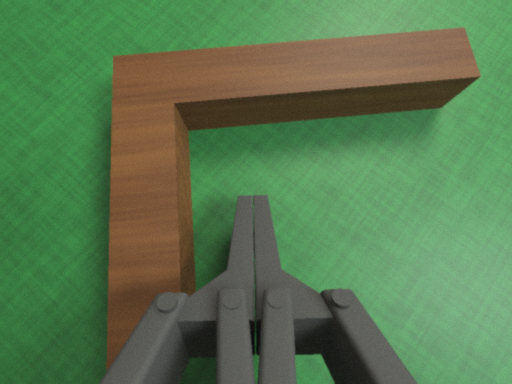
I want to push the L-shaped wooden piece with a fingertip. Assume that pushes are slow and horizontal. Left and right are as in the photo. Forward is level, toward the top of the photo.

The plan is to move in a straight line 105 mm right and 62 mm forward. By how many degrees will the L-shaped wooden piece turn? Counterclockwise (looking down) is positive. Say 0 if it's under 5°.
0
